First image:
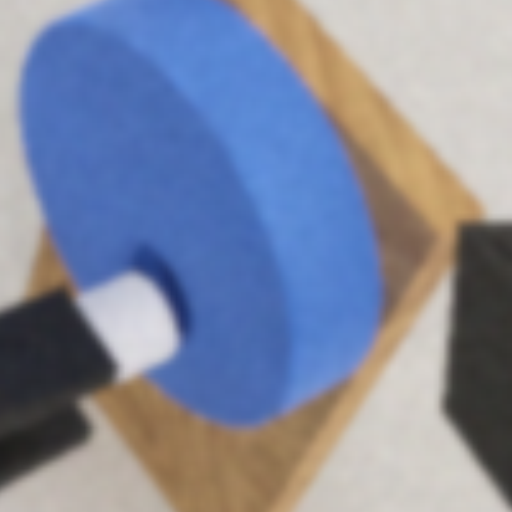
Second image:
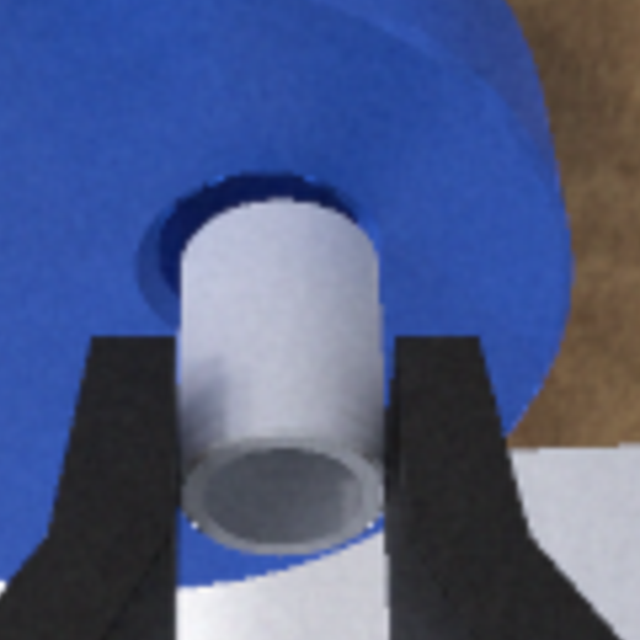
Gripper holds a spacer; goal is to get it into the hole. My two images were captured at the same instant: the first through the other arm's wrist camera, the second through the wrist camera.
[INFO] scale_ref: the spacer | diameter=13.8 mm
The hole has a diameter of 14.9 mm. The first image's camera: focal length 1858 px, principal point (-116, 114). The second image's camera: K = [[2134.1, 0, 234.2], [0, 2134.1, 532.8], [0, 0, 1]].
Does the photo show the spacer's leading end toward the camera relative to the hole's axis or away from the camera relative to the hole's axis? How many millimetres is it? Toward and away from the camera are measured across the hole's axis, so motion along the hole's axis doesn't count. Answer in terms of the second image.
toward, 2.2 mm

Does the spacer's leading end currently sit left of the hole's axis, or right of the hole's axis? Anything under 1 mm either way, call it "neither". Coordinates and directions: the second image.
right

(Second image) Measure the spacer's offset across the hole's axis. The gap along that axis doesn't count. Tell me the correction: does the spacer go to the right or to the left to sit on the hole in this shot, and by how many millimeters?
To the left, 1.3 millimeters

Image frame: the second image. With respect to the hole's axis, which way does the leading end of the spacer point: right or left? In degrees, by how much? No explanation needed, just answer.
right, 3°
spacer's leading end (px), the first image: (147, 315)
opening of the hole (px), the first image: (155, 292)
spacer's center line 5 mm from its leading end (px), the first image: (120, 328)
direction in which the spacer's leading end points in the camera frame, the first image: [0.86, -0.34, 0.37]
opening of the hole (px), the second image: (260, 266)
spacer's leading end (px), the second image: (279, 270)
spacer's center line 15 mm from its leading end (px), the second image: (282, 438)
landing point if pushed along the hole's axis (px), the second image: (277, 242)
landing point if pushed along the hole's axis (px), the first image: (162, 308)
